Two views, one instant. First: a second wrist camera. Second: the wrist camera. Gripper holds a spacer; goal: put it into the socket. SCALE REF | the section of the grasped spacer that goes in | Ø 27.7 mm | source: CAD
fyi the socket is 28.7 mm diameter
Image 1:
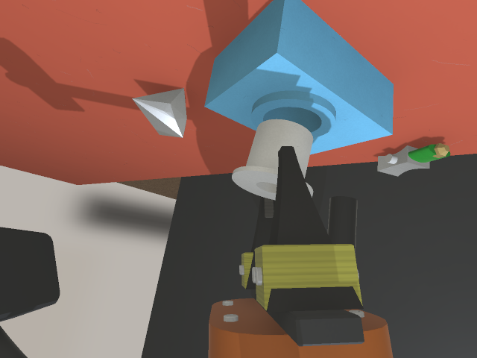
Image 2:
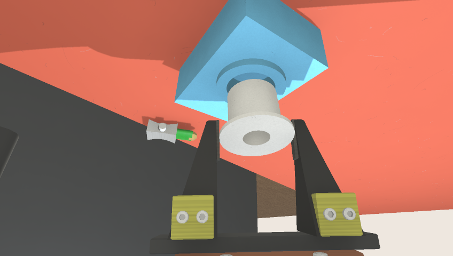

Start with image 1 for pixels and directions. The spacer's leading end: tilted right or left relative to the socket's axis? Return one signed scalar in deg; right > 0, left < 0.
6.5
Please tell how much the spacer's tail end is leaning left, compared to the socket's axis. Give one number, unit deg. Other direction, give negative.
6.5
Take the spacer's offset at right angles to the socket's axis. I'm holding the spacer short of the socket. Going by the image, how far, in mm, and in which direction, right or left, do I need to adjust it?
2.7 mm, right
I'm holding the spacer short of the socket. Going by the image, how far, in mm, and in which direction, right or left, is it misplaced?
2.7 mm, left
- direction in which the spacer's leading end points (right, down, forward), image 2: [-0.02, -0.82, 0.57]
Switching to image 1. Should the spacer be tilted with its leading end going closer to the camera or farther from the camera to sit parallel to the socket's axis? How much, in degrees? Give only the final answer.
4.7 degrees closer
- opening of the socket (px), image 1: [291, 122]
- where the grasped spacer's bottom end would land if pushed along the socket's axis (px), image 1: [286, 121]
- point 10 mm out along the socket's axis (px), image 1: [289, 140]
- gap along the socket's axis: 0.79 cm
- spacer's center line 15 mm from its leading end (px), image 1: [277, 162]
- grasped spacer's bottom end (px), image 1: [284, 135]
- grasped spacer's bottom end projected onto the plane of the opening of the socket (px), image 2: [251, 86]
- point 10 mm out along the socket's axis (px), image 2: [250, 103]
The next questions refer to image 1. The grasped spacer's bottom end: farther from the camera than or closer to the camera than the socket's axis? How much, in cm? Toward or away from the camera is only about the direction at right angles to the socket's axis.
0.06 cm closer
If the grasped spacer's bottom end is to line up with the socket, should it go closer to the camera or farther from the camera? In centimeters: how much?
0.06 cm farther
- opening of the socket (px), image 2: [250, 89]
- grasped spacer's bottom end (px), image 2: [251, 97]
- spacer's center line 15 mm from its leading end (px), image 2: [254, 118]
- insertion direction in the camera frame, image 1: [0.16, -0.96, 0.25]
